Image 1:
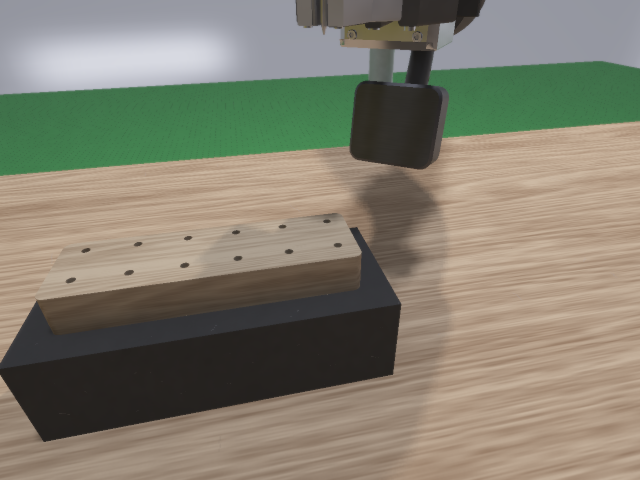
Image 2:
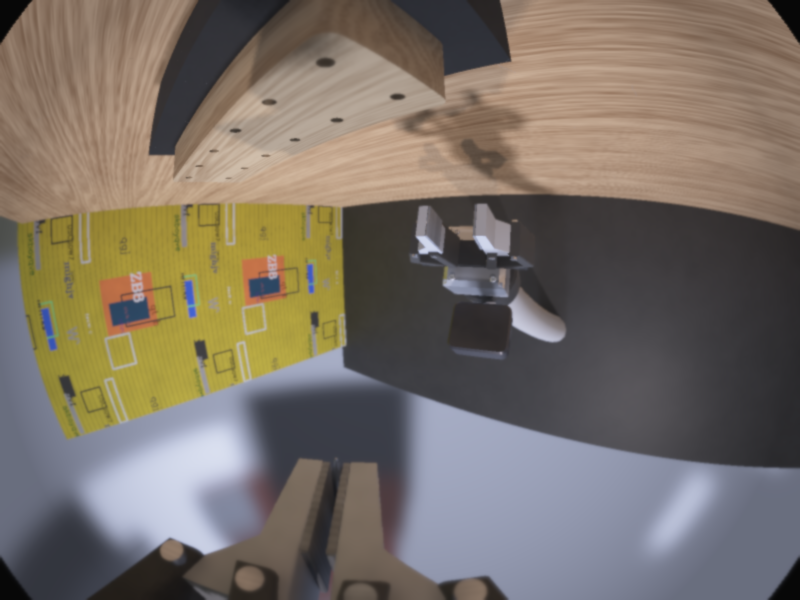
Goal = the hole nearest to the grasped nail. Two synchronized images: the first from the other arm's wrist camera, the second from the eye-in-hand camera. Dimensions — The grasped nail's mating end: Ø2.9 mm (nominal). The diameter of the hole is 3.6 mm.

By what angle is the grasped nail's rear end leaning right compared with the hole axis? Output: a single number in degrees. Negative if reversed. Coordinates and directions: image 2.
-2
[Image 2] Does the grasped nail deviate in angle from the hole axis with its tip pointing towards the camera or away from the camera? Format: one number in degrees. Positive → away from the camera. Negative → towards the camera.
3
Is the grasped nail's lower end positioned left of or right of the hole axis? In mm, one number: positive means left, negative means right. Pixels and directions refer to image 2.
0
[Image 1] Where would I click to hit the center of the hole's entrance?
(326, 221)
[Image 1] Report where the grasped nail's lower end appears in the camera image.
(324, 35)
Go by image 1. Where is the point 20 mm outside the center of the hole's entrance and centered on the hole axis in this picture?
(326, 181)
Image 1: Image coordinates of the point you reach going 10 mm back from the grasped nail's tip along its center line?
(323, 3)
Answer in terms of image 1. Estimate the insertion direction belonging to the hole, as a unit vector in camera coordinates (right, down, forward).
[0.02, 0.85, 0.53]
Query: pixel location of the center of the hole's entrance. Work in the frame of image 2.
(325, 62)
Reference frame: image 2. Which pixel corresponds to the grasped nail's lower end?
(336, 458)
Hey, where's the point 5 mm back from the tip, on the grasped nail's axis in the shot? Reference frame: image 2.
(337, 475)
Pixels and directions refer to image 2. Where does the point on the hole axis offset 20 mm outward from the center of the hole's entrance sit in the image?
(319, 161)
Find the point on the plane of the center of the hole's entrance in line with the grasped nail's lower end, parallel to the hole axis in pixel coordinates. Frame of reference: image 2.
(322, 63)
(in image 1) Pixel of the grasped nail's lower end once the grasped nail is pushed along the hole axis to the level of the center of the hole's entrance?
(325, 221)
